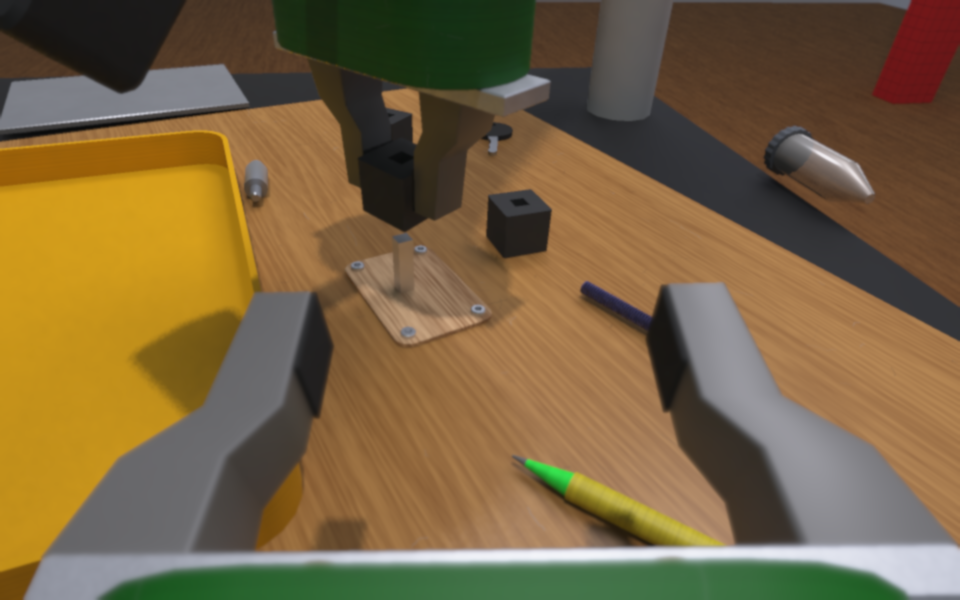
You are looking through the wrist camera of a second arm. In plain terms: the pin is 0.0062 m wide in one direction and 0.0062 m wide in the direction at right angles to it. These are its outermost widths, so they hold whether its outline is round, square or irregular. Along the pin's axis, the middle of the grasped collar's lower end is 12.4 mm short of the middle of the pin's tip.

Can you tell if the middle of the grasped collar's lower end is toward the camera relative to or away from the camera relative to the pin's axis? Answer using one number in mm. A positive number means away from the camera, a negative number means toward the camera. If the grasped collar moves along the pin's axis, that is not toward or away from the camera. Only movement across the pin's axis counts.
0.0
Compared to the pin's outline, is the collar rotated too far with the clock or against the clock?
against
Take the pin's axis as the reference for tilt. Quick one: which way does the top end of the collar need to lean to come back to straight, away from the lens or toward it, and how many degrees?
Away from the lens, 5.2°
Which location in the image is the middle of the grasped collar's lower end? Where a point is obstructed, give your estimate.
(404, 209)
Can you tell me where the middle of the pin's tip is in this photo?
(402, 238)
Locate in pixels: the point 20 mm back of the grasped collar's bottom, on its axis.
(401, 161)
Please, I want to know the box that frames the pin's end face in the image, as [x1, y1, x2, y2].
[391, 232, 413, 243]
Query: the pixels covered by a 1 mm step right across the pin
2.6
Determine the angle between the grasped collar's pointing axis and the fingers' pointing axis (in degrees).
5.3°
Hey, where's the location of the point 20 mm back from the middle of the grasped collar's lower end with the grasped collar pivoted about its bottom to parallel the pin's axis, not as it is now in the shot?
(402, 159)
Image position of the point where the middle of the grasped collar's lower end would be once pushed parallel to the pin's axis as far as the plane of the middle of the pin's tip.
(405, 238)
